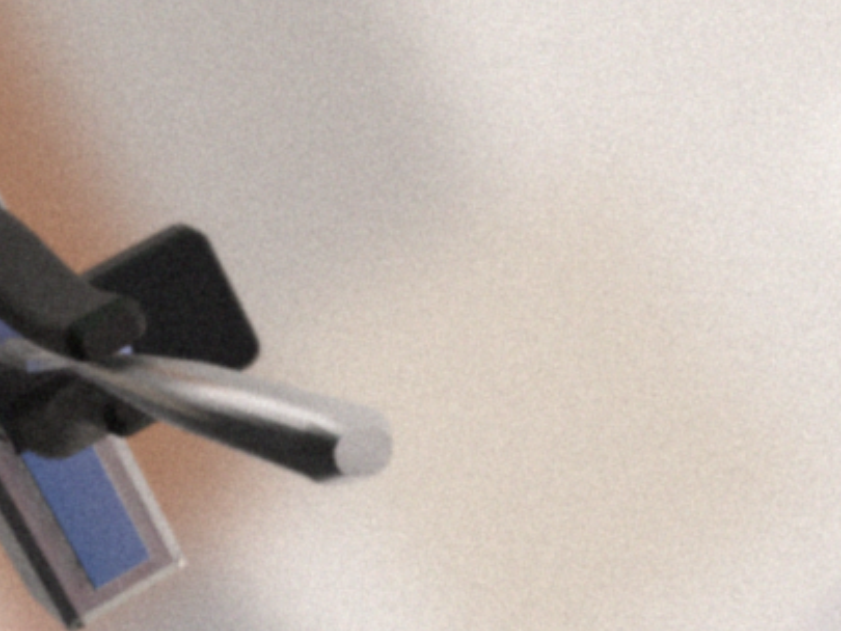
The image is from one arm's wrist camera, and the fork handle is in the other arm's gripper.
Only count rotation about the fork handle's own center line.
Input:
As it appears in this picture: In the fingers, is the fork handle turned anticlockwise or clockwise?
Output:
Clockwise
